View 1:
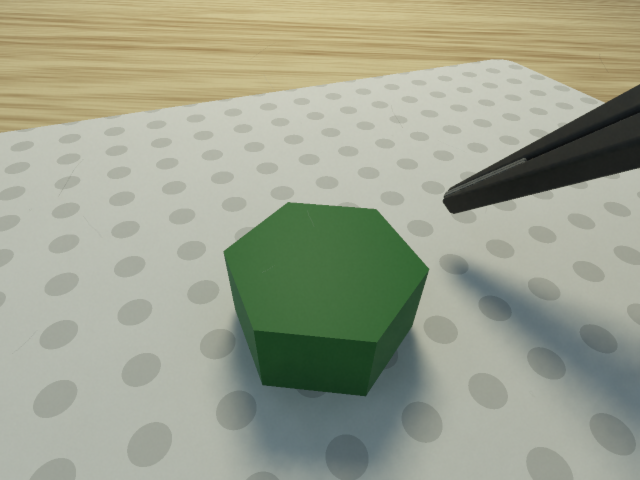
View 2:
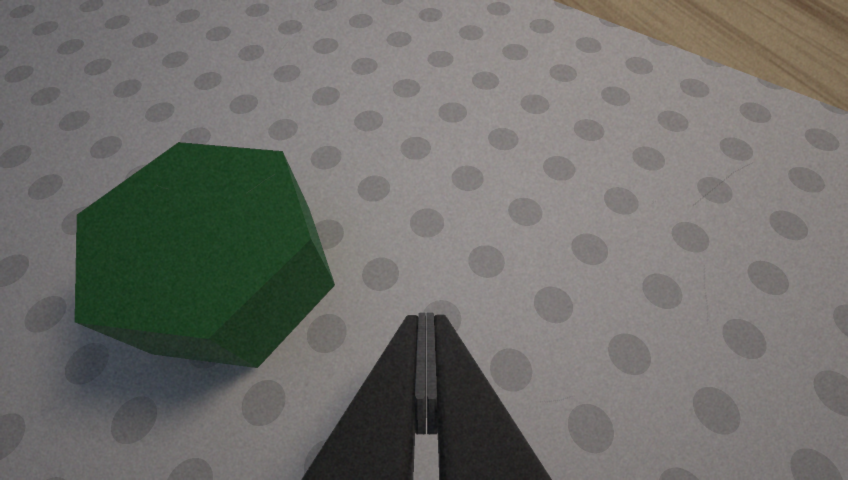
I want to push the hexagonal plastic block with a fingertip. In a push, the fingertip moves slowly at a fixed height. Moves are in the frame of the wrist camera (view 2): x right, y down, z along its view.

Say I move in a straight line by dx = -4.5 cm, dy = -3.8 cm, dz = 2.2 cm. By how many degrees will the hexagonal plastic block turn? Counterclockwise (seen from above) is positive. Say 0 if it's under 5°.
26

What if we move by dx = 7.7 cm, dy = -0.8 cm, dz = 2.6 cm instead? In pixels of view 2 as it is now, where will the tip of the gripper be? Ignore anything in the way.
(657, 286)

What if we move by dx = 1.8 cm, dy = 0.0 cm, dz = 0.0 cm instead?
(492, 326)
